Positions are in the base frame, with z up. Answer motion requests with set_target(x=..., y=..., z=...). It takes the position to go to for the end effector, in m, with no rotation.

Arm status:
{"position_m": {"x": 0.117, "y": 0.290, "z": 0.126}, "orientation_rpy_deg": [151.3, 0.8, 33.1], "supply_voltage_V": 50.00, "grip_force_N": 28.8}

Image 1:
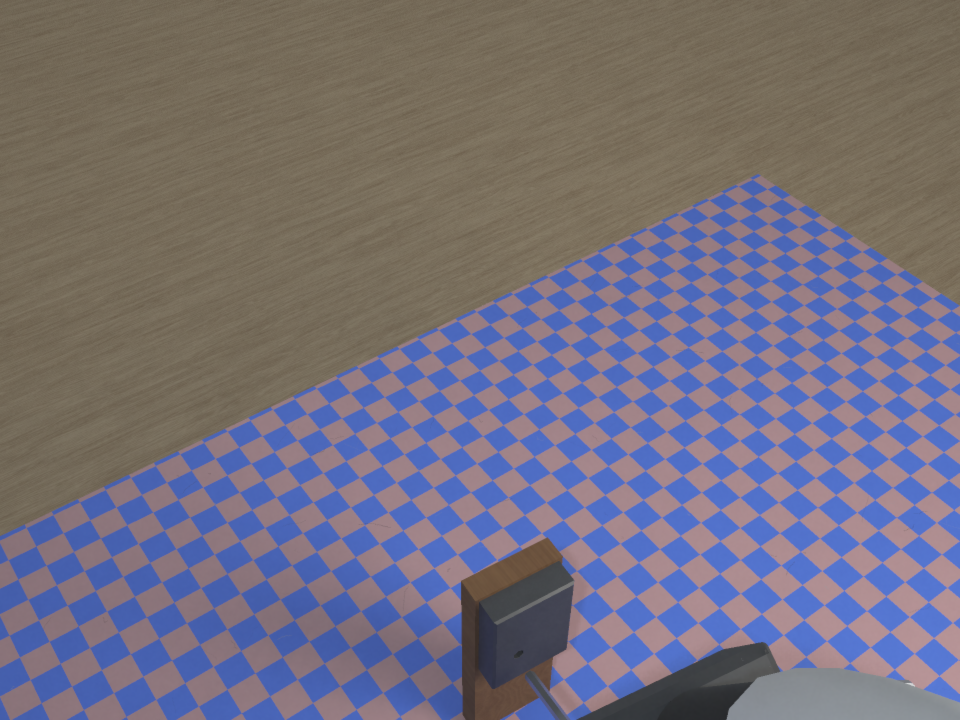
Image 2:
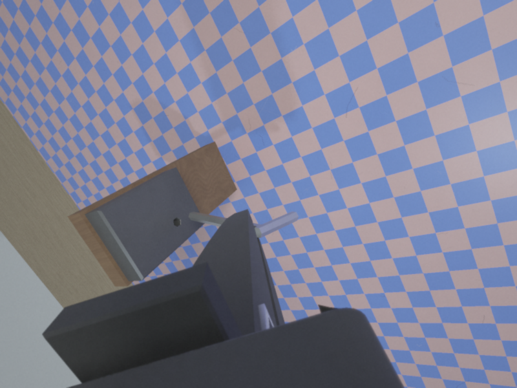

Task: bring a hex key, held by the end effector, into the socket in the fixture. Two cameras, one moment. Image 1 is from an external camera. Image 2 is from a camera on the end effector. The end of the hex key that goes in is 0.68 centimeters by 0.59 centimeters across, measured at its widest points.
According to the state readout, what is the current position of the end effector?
{"x": 0.117, "y": 0.290, "z": 0.126}
